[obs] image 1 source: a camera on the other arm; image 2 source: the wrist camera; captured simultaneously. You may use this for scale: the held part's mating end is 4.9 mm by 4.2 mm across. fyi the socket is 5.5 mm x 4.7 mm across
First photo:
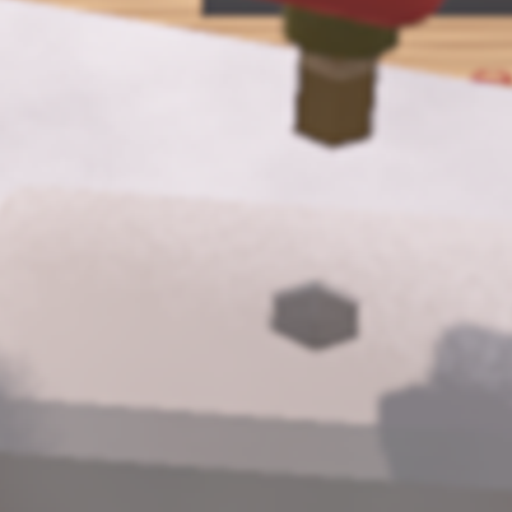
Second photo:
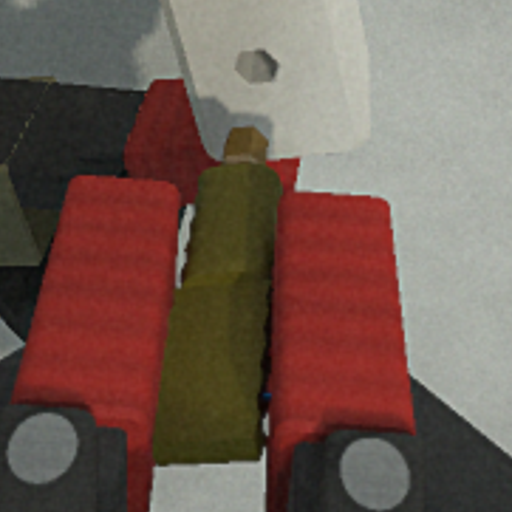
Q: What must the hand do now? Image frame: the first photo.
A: It's lined up and straight, so push it straight in.
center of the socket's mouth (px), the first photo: [316, 314]
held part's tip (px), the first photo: [332, 125]
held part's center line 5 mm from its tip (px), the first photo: [339, 41]
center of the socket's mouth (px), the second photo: [256, 68]
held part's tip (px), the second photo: [246, 141]
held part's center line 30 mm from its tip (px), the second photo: [209, 415]
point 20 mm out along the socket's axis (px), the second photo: [238, 199]
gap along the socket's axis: 12 mm
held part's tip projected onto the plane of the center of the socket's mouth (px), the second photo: [256, 68]
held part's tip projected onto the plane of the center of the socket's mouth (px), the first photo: [317, 314]
